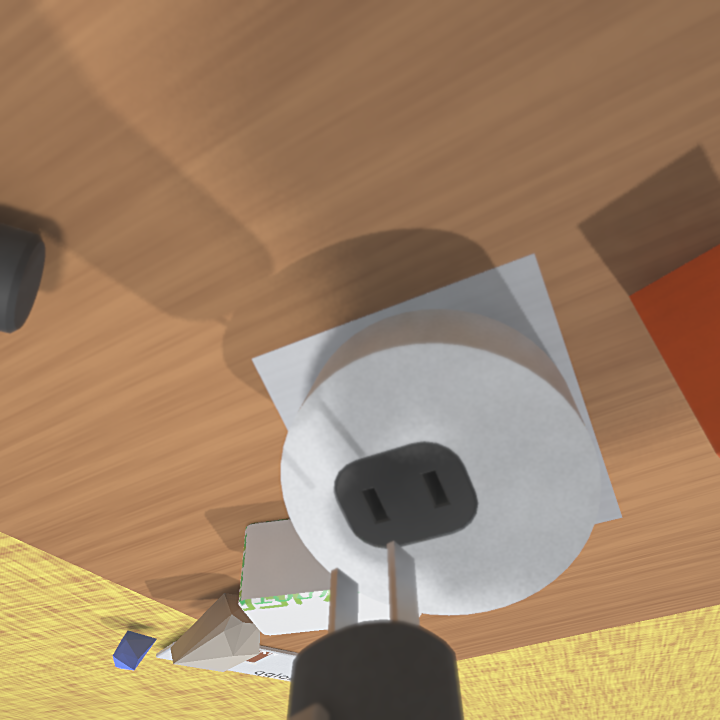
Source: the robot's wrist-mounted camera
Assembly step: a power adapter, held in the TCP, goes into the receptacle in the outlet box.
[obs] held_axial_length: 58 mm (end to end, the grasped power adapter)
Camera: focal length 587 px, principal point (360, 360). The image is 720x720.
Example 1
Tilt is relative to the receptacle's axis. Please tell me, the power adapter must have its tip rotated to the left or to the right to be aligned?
To the right.
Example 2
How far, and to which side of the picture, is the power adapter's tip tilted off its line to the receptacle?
10° to the left
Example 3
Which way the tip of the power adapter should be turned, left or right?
It should be turned to the right.
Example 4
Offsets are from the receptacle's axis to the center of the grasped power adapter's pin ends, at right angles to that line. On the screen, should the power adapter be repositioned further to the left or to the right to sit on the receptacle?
It should be repositioned further to the right.
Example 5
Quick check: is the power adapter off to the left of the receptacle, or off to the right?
It's off to the left.
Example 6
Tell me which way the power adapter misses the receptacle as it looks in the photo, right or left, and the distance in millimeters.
Left, 4.0 millimeters
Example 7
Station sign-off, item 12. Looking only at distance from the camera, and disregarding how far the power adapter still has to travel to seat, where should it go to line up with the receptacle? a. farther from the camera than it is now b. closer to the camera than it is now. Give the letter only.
b
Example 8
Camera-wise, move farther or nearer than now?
Nearer
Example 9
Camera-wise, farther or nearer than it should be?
Farther
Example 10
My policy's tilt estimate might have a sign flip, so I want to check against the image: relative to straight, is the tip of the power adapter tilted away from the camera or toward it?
The tip is tilted toward the camera.
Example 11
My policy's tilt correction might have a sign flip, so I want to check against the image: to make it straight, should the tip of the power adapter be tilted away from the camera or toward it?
The tip should be tilted away from the camera.
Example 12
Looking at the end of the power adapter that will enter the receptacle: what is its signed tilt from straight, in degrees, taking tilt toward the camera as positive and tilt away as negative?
13°
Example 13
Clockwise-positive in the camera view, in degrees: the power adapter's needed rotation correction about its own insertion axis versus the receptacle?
13°
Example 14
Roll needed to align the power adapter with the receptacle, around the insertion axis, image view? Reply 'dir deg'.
cw 13
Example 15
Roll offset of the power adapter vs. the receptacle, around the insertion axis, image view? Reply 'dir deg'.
ccw 13
